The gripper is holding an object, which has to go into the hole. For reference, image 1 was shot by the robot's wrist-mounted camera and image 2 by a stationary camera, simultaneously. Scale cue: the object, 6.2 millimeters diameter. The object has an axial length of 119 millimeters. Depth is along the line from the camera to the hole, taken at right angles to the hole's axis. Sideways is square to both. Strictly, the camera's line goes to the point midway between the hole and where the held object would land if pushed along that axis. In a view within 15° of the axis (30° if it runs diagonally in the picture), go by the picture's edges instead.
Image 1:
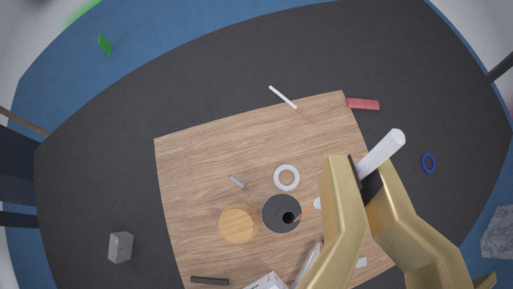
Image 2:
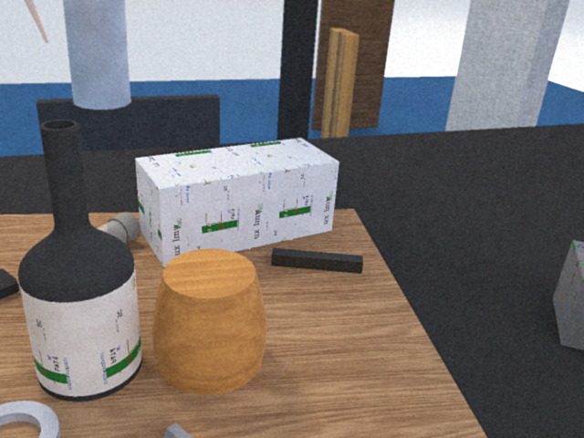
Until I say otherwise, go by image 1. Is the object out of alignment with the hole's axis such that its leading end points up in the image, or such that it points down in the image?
down

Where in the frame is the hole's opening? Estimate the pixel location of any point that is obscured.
(288, 217)

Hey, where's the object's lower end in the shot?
(294, 220)

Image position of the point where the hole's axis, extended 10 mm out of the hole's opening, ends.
(290, 218)

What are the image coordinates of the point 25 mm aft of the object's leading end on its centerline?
(304, 213)

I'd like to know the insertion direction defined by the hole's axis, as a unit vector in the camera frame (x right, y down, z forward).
[0.04, 0.29, 0.96]

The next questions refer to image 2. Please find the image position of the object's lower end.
(47, 42)

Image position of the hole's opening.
(58, 124)

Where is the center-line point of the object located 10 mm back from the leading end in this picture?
(36, 18)

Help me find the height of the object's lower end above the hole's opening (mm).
35.1

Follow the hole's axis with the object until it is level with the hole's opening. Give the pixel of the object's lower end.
(58, 124)

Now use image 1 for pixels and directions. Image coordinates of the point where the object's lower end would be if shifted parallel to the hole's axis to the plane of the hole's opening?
(288, 217)
